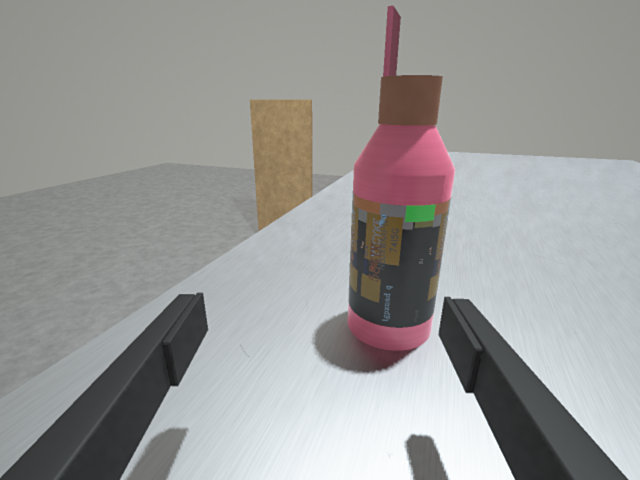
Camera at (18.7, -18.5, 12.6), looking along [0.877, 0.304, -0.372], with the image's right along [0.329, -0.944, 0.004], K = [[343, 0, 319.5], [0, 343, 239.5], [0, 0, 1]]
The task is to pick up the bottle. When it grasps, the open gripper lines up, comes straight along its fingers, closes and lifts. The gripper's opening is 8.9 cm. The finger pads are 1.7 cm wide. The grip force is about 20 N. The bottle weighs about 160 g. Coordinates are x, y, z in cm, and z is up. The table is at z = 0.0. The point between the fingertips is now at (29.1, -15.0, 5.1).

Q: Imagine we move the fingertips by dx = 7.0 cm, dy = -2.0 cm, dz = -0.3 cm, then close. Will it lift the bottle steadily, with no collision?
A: Yes

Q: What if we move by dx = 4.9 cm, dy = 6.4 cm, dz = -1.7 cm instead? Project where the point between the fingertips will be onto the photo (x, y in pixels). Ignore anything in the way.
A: (245, 271)
